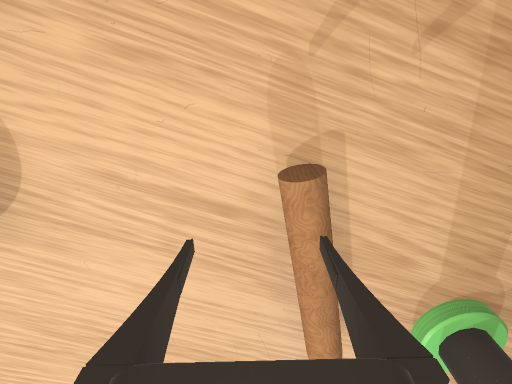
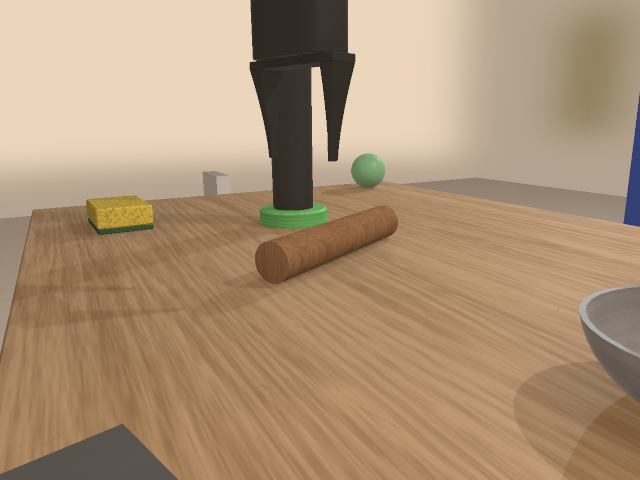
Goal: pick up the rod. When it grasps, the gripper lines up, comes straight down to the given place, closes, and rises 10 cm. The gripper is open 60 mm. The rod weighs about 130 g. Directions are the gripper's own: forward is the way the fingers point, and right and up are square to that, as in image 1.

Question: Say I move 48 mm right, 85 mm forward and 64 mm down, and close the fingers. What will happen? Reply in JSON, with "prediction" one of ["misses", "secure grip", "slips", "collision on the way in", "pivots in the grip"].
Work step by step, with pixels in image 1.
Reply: Open fingertips: (278, 248) and (348, 246)
Their height above the table: 20 mm
Way in: clear.
The fingers overlap it by 17 mm from their tips.
Width at the pads: 37 mm
Once gripped, the pads press on it about 10° from head-on.
Weight: about 130 g
Center of mass: (314, 276), 33 mm horizontally from the middle of where it's gripped
The pads can hold that.
Answer: {"prediction": "secure grip"}

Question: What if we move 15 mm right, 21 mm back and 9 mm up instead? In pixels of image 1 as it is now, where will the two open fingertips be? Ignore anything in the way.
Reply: (220, 255) and (372, 251)

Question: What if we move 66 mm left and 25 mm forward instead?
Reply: (84, 221) and (191, 219)

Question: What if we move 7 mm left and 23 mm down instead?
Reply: (184, 282) and (301, 279)

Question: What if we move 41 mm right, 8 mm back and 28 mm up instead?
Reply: (281, 197) and (427, 194)

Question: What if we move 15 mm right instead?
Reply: (225, 243) and (351, 240)

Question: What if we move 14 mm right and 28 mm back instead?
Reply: (216, 285) and (371, 281)

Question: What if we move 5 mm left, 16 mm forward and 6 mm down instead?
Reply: (192, 237) and (303, 234)

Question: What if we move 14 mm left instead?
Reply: (164, 245) and (290, 242)
